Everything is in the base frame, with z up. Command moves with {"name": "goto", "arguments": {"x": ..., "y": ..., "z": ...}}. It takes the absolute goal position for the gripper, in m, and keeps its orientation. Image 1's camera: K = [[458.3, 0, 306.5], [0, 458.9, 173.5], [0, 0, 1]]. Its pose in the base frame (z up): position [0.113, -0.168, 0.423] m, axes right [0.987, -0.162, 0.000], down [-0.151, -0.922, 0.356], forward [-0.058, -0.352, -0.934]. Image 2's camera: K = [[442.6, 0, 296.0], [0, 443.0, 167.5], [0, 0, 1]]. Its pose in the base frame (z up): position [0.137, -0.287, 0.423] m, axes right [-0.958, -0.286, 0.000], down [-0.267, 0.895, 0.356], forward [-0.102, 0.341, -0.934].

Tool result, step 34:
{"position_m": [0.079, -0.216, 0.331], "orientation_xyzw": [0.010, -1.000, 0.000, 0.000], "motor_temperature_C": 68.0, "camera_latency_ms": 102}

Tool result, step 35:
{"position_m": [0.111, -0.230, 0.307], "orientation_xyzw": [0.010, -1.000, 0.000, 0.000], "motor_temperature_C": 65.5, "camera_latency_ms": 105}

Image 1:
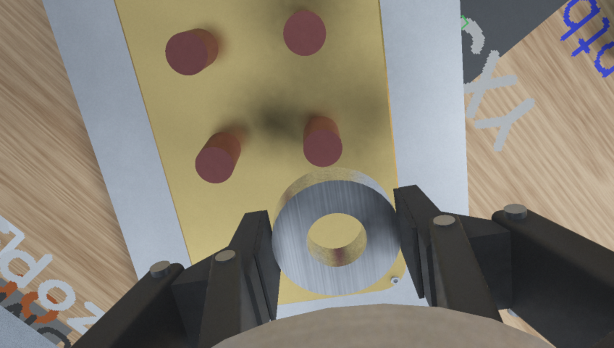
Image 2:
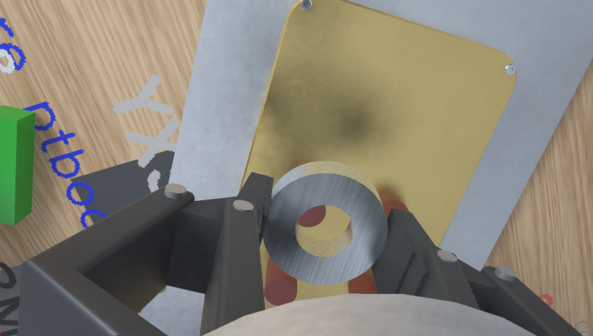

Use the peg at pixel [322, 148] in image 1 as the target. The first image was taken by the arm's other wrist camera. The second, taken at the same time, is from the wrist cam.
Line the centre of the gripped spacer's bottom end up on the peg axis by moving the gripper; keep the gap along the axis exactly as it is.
{"name": "goto", "arguments": {"x": 0.111, "y": -0.216, "z": 0.307}}
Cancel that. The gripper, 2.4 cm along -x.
{"name": "goto", "arguments": {"x": 0.087, "y": -0.230, "z": 0.307}}
